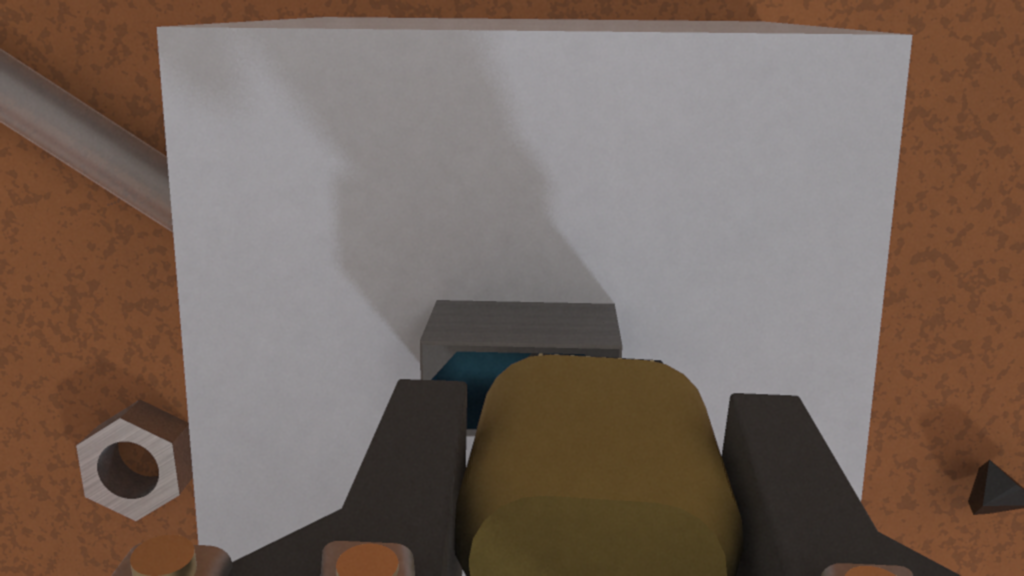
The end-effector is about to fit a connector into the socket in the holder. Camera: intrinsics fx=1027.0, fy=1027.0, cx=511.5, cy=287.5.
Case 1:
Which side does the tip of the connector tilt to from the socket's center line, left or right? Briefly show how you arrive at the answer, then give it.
Tip at (593, 394)
30 mm back along its center line: (595, 494)
If it were straight, that would be at (603, 502)
The difference has a component of 8.1 px left
At about 9.91 px/mm, that's 8.1 / 9.91 = 0.8 mm
Its tail end leans asin(0.8 / 30) = 2° that way, so its tip points right
=> right
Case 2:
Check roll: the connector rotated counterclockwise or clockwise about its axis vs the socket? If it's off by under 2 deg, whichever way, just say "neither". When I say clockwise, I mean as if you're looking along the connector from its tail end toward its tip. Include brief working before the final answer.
Across its tip, its midline runs from (503, 388) to (685, 399)
Matched to the socket, that would run from (502, 391) to (685, 397)
So it's rolled about 1° clockwise
=> neither
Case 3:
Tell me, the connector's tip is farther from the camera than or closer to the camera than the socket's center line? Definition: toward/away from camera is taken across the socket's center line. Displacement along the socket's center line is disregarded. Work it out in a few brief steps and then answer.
Tip at (593, 394), socket at (520, 392)
Gap along the axis ≈ 3.6 mm
Pushed straight in, it lands at (593, 384)
Its miss has a component of 8.8 px closer to the camera
Scale that way ≈ 7.04 px/mm
Offset = 8.8 / 7.04 = 1.2 mm
=> closer
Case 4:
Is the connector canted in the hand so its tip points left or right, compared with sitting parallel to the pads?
right
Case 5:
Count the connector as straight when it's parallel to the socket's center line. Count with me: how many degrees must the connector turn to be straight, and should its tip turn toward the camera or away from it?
2 degrees, toward the camera.
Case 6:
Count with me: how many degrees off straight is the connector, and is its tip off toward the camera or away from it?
2 degrees, away from the camera.
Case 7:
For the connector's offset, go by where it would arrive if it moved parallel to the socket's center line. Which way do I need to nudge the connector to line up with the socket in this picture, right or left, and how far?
Left, 9.7 mm
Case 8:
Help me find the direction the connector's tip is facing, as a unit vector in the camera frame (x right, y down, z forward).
[0.07, -0.24, 0.97]
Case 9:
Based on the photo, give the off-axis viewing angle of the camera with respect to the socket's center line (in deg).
21 deg
